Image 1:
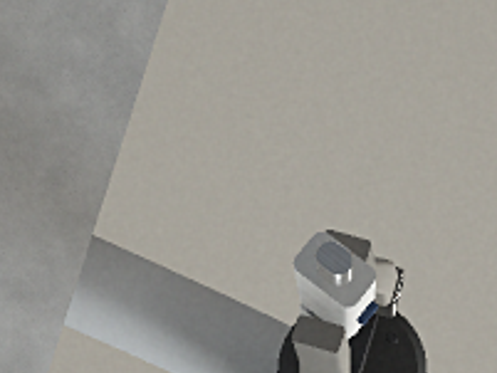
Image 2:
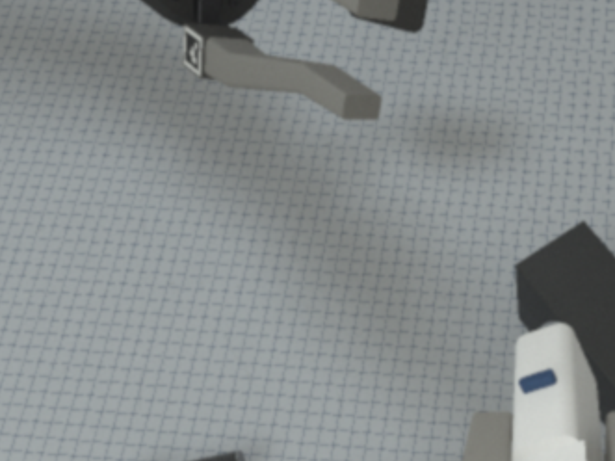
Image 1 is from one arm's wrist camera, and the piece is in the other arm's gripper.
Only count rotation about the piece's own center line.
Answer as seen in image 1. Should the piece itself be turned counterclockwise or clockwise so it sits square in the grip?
Counterclockwise
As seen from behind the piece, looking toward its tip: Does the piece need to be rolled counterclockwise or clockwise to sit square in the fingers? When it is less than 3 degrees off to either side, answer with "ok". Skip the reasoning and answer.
Clockwise
